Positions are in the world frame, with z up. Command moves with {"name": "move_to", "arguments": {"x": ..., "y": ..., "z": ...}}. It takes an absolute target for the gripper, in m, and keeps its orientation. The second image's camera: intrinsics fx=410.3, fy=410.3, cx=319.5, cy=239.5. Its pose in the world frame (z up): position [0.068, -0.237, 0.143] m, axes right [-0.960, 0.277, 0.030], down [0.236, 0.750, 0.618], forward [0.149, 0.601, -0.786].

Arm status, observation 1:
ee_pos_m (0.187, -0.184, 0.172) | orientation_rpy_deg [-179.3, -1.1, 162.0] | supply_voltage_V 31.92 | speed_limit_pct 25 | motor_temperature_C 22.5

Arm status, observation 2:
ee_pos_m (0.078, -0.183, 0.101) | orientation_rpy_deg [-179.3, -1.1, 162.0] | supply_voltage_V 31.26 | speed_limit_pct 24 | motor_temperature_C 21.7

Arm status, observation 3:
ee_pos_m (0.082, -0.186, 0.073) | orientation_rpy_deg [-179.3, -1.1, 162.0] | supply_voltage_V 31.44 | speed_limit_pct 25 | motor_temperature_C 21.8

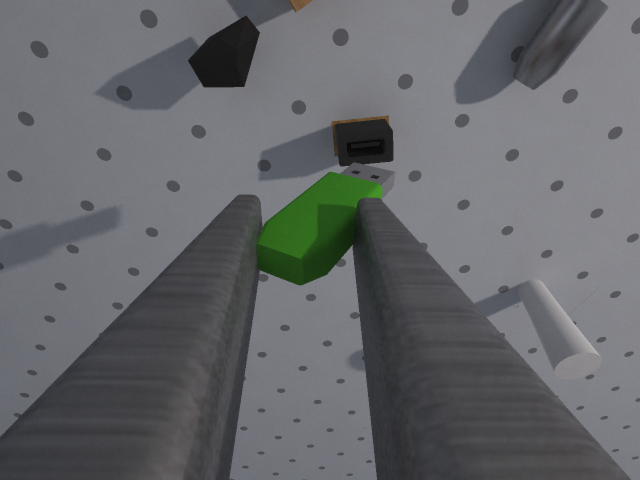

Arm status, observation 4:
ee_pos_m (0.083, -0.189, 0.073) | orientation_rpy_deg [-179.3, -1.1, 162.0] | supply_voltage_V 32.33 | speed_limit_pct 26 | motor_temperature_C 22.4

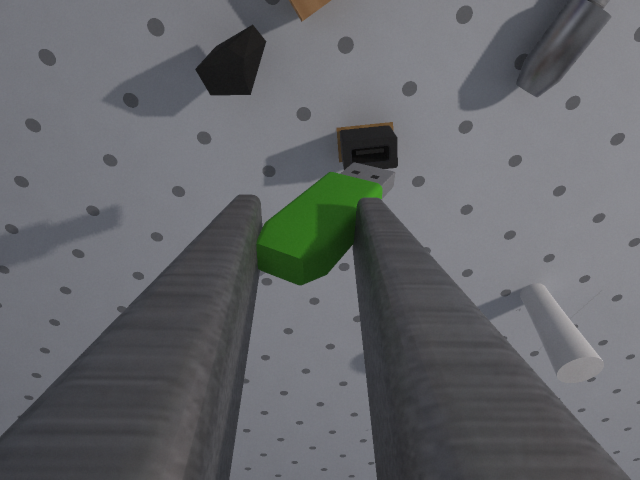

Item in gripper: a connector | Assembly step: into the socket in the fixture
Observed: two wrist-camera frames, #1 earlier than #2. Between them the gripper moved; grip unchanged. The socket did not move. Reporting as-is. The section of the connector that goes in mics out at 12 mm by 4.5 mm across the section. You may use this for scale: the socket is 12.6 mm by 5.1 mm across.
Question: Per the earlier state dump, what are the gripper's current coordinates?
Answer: (0.083, -0.189, 0.073)
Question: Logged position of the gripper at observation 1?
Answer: (0.187, -0.184, 0.172)
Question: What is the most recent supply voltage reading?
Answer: 32.33 V
